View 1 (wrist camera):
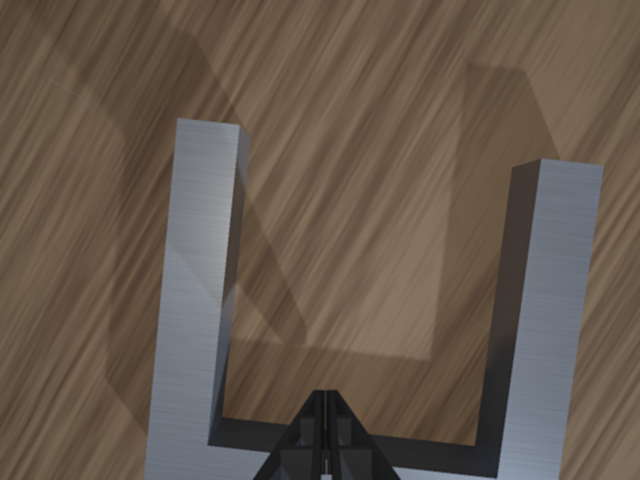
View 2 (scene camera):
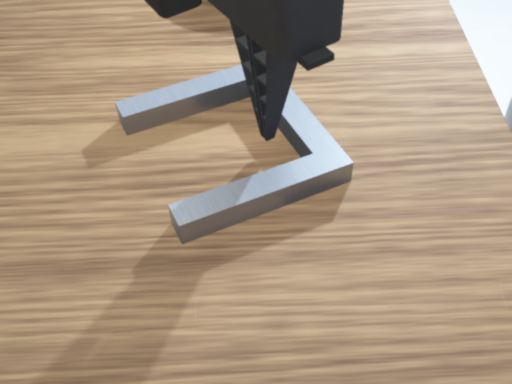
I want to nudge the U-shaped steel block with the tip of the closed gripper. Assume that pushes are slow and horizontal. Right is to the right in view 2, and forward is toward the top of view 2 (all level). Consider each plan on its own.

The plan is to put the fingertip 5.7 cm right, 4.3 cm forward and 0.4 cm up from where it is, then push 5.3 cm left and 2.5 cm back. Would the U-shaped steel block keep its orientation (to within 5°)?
Yes.

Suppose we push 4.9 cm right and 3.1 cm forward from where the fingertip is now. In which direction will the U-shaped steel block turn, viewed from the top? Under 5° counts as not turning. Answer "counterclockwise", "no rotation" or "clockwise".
counterclockwise

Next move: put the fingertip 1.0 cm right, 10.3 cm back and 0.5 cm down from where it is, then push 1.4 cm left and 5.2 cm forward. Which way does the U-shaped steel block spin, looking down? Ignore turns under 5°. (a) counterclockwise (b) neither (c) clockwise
b

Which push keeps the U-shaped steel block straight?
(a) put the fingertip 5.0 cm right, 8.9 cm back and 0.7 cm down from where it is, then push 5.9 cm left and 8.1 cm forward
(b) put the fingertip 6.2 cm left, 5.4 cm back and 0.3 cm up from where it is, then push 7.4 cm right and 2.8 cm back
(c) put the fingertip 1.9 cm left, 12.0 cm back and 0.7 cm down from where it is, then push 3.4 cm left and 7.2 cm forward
(a)

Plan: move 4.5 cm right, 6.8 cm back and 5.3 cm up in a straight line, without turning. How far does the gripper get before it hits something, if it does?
All the way

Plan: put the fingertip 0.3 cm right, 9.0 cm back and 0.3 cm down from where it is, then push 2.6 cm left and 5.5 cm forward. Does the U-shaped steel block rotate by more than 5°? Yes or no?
Yes

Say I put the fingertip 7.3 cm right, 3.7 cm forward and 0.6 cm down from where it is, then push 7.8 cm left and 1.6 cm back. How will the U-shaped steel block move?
It slides, and turns counterclockwise by about 10° (seen from above).

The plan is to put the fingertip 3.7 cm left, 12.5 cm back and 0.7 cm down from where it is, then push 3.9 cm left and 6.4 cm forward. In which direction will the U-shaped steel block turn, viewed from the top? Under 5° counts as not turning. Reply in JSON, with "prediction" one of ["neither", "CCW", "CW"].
{"prediction": "CW"}
